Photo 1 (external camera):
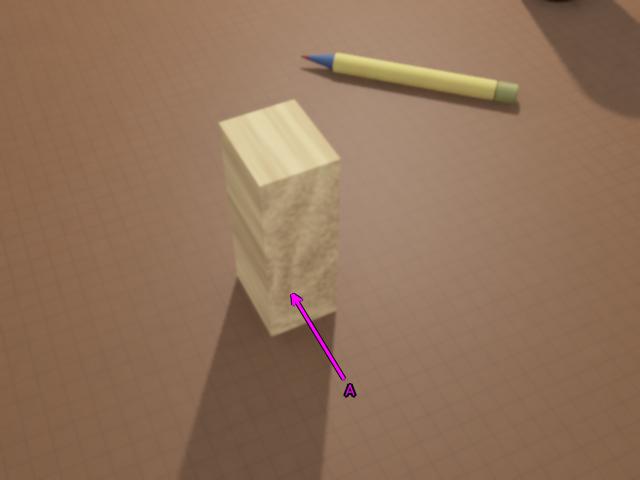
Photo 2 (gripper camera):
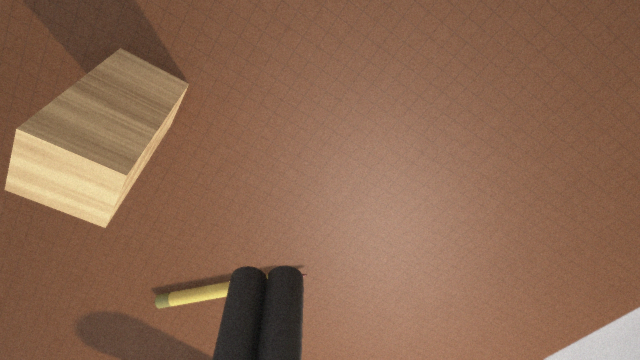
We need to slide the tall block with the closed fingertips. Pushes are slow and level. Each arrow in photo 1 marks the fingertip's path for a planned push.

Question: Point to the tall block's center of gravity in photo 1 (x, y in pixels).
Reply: (282, 224)
